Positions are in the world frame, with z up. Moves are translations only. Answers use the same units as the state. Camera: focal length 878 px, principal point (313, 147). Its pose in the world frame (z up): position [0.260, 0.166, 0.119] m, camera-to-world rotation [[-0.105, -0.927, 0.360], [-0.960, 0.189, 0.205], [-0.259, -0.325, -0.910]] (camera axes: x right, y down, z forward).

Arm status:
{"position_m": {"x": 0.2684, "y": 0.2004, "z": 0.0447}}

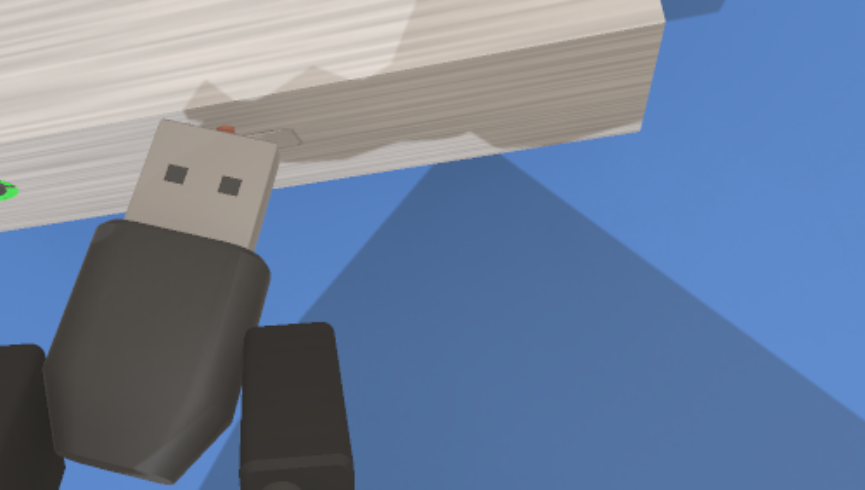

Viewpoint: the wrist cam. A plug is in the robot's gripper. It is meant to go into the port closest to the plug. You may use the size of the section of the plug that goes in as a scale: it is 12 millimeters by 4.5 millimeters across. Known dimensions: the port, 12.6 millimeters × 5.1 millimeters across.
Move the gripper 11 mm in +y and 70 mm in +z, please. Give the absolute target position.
{"x": 0.2684, "y": 0.2114, "z": 0.1147}
